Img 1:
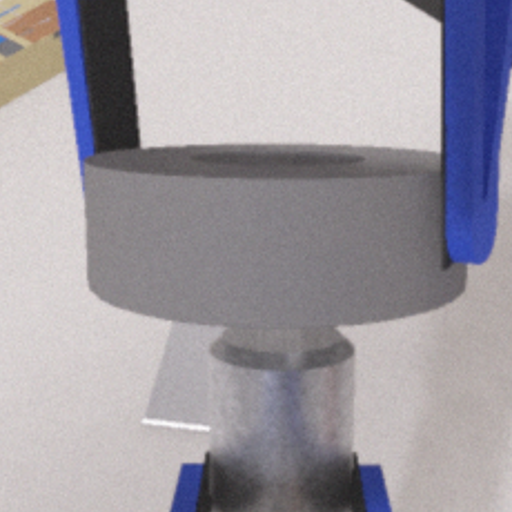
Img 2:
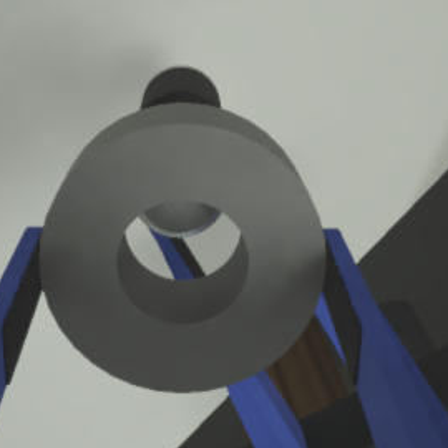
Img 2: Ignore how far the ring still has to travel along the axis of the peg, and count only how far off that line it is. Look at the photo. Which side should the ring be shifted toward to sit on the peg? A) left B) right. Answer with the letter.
A
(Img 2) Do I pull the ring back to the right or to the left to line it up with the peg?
left
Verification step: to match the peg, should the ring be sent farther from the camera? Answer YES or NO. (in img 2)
NO
